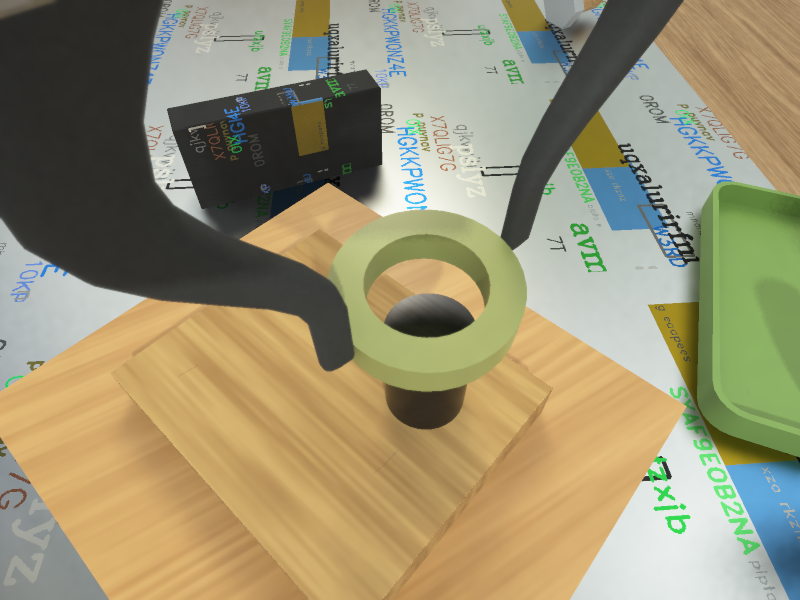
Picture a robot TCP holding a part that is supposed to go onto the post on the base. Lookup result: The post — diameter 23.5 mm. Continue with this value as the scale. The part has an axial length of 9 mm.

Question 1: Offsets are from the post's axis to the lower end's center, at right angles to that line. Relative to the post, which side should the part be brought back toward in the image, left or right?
Right
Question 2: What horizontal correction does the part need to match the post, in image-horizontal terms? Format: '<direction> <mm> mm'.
right 1.7 mm
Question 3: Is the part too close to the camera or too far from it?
Too close
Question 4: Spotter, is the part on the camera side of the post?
Yes
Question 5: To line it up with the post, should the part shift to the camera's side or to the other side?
the other side
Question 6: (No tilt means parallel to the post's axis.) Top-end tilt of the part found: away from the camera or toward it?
The top end is tilted 5° toward the camera.
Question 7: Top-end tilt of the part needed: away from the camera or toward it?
The top end needs tilting 5° away from the camera.
